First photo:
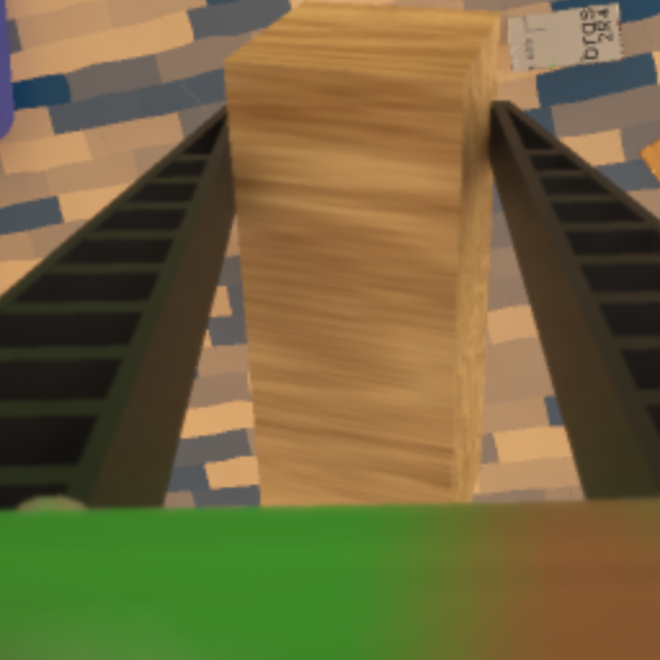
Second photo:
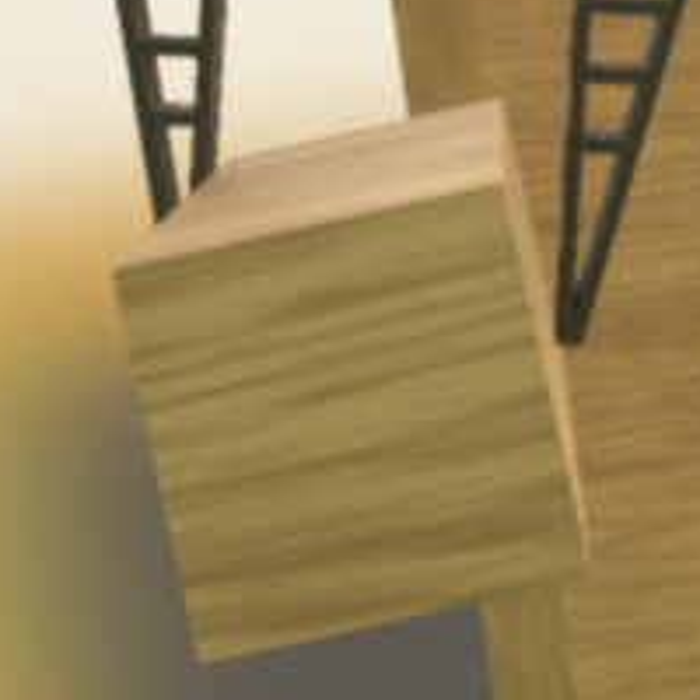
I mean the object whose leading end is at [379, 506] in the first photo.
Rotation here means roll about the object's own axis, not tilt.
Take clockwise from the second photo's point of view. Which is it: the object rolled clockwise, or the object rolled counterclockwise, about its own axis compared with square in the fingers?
counterclockwise
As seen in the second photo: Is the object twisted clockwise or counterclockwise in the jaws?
counterclockwise
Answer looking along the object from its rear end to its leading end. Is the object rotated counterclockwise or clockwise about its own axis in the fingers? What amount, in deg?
clockwise, 16 deg
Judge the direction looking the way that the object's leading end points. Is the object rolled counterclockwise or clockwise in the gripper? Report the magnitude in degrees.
clockwise, 16 deg
